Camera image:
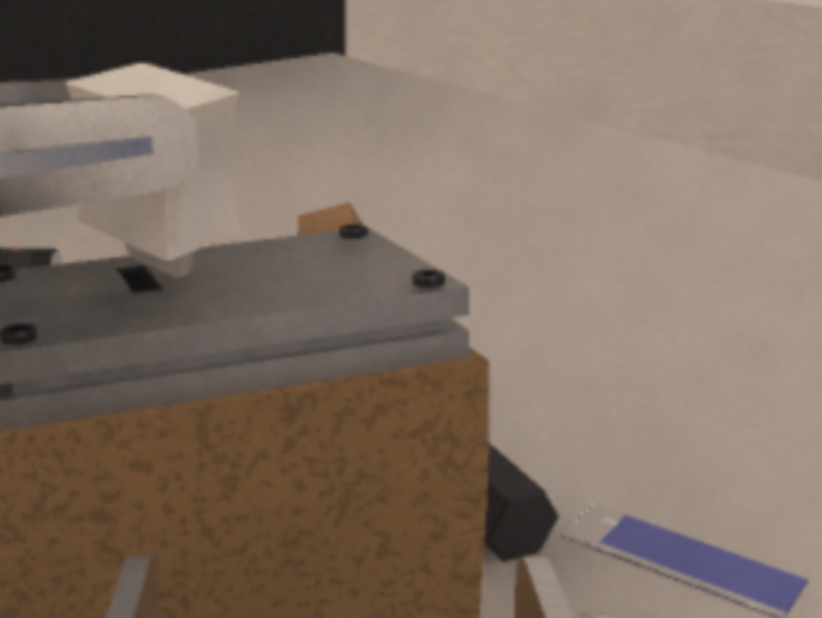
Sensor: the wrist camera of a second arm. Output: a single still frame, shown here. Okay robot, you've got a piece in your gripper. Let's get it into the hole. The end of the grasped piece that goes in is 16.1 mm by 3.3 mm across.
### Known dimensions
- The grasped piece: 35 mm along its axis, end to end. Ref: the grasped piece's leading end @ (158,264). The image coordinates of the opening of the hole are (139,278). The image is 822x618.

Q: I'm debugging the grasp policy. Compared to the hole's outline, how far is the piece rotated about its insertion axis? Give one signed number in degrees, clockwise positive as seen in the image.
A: -29°
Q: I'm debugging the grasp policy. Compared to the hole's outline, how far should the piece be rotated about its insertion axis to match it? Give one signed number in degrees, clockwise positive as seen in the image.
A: 29°
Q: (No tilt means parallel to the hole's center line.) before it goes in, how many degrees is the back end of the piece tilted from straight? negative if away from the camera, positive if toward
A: +10°
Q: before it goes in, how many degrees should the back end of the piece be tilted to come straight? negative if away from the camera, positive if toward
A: -10°
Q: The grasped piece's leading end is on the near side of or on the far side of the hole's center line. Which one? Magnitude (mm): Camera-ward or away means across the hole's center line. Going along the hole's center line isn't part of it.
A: far side, 0.6 mm
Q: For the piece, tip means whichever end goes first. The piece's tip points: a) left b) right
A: a
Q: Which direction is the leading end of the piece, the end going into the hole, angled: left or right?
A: left
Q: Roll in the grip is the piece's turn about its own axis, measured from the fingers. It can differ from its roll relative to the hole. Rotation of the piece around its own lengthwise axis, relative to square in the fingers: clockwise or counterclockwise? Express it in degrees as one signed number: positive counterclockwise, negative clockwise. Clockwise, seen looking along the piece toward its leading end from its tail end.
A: 29
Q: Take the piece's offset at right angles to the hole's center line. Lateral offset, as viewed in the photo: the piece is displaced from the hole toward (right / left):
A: Right
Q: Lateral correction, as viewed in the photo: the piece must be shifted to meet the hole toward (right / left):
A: Left
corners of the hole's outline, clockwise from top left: (120,268), (141,266), (158,289), (136,291)
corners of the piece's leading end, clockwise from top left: (130,256), (141,252), (188,273), (177,278)
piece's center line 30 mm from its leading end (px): (152,115)
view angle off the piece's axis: 65°
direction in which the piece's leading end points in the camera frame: [-0.01, 0.90, 0.44]
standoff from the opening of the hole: 2.3 mm
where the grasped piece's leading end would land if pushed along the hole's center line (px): (159,276)
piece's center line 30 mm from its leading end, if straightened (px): (147,109)
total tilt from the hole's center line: 10°
